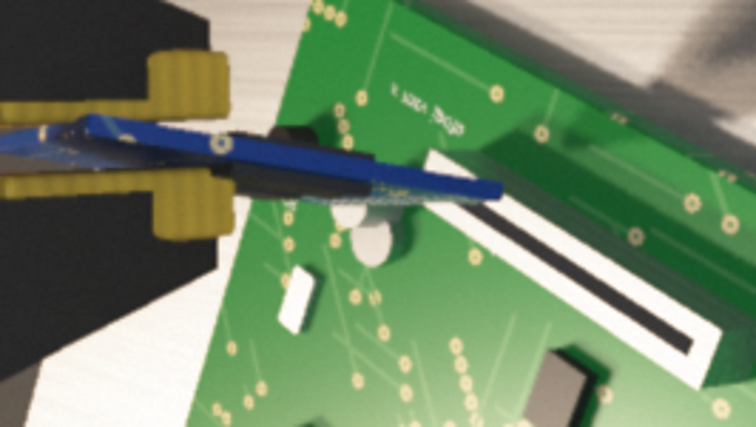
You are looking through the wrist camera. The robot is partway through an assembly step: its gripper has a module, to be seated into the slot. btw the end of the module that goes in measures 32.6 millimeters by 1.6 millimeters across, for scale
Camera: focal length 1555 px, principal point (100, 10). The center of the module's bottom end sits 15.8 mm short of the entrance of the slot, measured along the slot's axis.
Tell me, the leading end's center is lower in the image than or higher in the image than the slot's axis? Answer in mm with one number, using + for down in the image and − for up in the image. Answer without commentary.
-6

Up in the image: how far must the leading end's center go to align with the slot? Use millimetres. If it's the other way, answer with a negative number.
-6

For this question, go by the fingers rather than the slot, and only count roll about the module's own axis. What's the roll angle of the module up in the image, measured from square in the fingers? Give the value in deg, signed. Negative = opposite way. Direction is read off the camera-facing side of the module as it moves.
2

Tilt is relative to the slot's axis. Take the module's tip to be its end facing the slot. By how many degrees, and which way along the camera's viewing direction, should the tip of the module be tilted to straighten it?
18° away from the camera

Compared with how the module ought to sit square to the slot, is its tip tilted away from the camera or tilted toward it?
Toward it

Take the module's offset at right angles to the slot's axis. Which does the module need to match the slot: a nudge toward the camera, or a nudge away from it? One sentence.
It needs a nudge toward the camera.

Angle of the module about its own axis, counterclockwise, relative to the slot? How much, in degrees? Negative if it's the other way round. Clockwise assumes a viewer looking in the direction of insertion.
26

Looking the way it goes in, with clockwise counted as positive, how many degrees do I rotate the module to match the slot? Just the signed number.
+26

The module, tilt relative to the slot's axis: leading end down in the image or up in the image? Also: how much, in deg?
down, 10 degrees
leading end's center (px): (410, 196)
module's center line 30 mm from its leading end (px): (98, 144)
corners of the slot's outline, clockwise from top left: (437, 173), (695, 339), (688, 359), (432, 190)
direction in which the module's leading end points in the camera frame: [0.95, 0.18, 0.25]
